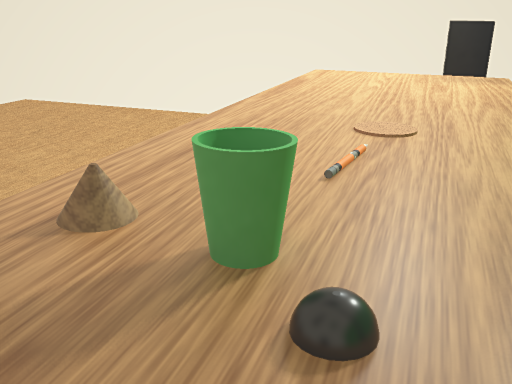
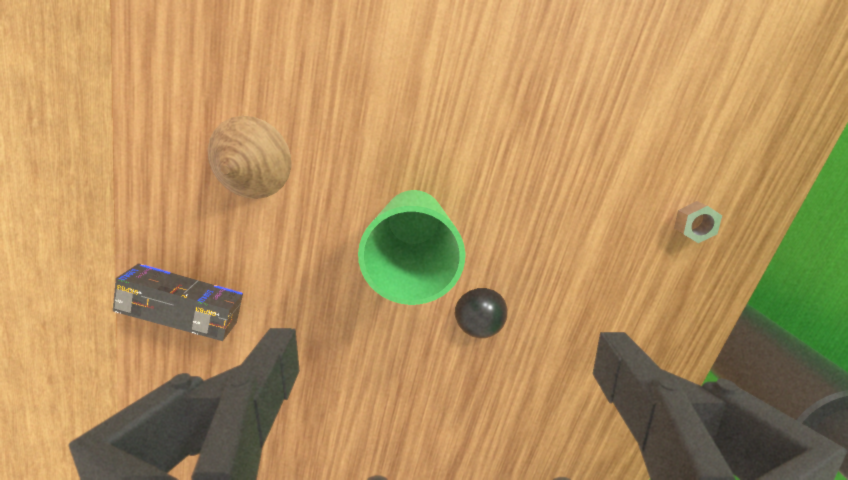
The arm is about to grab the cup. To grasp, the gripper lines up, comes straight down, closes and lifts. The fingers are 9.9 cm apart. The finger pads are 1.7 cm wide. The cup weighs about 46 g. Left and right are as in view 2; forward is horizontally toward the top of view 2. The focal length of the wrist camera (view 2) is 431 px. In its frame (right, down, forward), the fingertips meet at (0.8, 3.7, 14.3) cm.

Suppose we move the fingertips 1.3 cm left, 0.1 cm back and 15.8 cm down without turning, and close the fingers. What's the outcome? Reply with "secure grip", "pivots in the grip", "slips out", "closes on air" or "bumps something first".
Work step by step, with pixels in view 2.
Open fingertips: (340, 213) and (487, 215)
Their height above the table: 4.0 cm
Way in: clear.
The fingers overlap it by 3.8 cm from their tips.
Width at the pads: 6.1 cm
Once gripped, the pads press on it about 15° from head-on.
Weight: about 46 g
Center of mass: (413, 234), 1.6 cm horizontally from the middle of where it's gripped
The pads can hold that.
Answer: secure grip

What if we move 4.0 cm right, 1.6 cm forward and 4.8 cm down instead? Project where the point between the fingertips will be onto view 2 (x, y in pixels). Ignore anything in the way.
(535, 253)

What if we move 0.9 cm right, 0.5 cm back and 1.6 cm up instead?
(480, 397)
